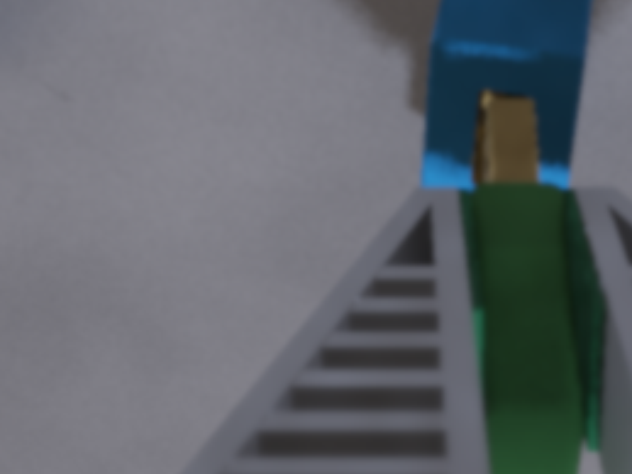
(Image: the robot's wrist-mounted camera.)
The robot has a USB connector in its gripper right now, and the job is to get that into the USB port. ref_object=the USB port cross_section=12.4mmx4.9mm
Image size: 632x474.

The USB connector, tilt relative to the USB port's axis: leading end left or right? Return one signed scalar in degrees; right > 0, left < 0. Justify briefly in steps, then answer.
Leading end at (507, 141)
30 mm back along its center line: (522, 385)
If it were straight, that would be at (474, 356)
The difference has a component of 52.6 px right
At about 11.52 px/mm, that's 52.6 / 11.52 = 4.6 mm
Its back end leans asin(4.6 / 30) = 9° that way, so its leading end points left
Answer: -9

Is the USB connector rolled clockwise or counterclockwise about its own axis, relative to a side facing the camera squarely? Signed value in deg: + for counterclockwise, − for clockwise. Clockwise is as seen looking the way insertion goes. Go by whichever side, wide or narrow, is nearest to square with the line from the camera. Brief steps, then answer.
Across its leading end, its midline runs from (484, 141) to (530, 141)
Square to the camera, that would run from (484, 143) to (530, 140)
So it's rolled about 5° clockwise
Answer: -5

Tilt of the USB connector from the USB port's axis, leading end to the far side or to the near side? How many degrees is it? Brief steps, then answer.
If it were straight, the USB connector would be seen about 39° from end-on
It's seen about 45° from end-on
Its back end leans 45 - 39 = 6° to the far side, so its leading end points to the near side
Answer: 6° to the near side

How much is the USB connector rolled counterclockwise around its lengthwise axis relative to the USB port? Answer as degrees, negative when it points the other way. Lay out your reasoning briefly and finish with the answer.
Across its leading end, its midline runs from (484, 141) to (530, 141)
Matched to the USB port, that would run from (484, 141) to (530, 142)
So it's rolled about 2° counterclockwise
Answer: 2

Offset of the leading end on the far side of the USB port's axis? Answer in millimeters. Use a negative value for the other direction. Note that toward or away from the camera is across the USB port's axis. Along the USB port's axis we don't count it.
-3.0

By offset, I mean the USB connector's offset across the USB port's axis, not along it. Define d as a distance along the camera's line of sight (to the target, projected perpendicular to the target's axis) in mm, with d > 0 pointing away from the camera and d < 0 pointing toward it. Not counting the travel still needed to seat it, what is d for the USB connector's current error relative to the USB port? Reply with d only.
-3.0
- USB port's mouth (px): (498, 141)
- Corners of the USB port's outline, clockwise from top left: (478, 89), (527, 95), (516, 190), (470, 184)
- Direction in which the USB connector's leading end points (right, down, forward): [0.00, -0.76, 0.66]
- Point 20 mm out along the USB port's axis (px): (477, 273)
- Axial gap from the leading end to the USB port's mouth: 3.6 mm
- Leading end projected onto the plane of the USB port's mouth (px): (510, 119)
